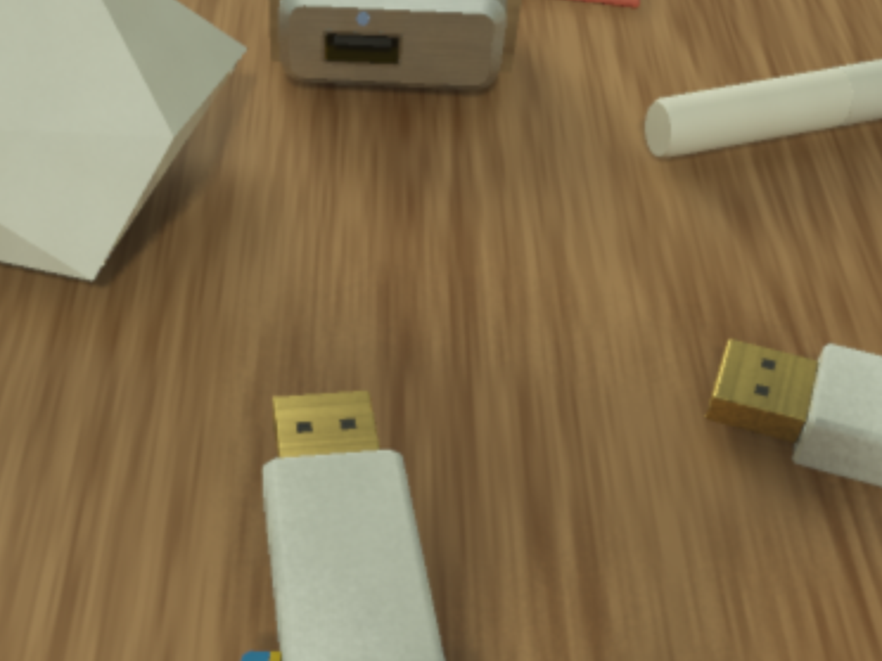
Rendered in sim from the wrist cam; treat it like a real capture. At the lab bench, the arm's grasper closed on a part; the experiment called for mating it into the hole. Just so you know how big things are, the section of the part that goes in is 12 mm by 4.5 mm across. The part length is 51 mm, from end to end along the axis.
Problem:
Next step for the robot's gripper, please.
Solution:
Swing the part's tail end 11° left, pivoting on its tip. Then guide it straight in.
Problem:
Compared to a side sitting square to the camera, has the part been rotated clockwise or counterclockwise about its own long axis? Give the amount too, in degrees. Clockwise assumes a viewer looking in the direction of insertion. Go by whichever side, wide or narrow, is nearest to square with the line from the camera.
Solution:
clockwise, 7°
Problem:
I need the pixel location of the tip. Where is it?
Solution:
[320, 405]
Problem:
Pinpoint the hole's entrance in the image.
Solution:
[362, 48]
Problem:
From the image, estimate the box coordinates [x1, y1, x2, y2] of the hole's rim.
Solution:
[324, 33, 400, 64]
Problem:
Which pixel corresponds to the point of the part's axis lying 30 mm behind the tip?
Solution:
[351, 599]
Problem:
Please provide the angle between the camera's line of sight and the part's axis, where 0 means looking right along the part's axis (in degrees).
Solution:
45°
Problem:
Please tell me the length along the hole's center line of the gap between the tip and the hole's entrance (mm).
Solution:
83.1 mm
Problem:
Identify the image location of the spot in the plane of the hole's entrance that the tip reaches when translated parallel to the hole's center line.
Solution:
[361, 49]
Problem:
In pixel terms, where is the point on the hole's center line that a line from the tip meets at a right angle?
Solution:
[321, 404]
